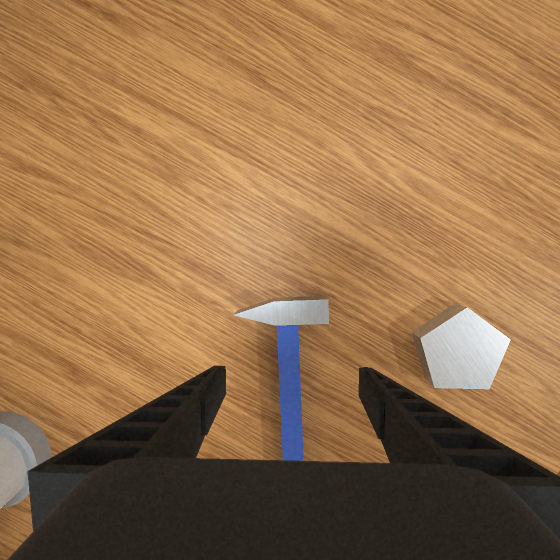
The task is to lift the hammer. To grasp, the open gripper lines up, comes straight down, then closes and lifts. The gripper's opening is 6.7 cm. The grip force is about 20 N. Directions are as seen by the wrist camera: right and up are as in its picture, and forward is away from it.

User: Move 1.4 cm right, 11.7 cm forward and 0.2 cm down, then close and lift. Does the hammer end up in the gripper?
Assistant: Yes.

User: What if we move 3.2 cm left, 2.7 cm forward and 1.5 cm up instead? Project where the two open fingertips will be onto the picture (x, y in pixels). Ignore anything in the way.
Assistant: (181, 339) and (292, 340)

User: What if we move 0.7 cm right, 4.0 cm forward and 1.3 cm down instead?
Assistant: (247, 378) and (352, 380)

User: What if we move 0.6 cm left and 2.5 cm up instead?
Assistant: (215, 331) and (347, 332)
